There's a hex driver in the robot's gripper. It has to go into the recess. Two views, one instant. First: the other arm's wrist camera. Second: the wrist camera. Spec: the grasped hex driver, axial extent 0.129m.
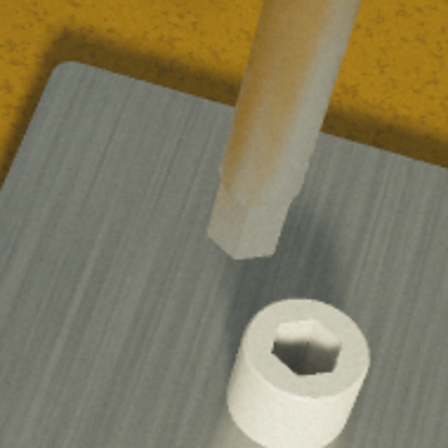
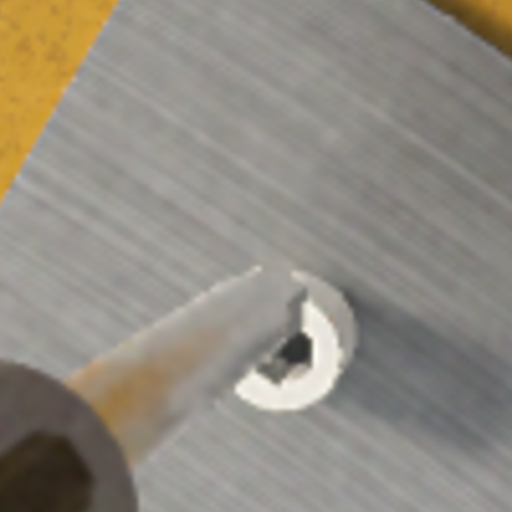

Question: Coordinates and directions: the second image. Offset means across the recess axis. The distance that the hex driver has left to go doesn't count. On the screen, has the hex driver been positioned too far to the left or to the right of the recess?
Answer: It has been positioned too far to the right.
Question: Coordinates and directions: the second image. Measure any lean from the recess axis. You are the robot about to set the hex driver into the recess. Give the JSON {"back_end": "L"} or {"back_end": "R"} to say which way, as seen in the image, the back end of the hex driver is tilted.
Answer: {"back_end": "L"}
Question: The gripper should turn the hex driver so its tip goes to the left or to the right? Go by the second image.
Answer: So the tip goes to the left.
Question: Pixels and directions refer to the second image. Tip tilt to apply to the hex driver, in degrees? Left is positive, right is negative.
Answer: +3°
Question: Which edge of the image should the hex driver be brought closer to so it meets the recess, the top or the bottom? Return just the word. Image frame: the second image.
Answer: bottom
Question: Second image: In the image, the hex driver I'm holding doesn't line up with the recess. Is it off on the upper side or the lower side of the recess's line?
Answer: upper
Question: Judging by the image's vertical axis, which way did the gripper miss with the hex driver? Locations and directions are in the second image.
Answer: Up
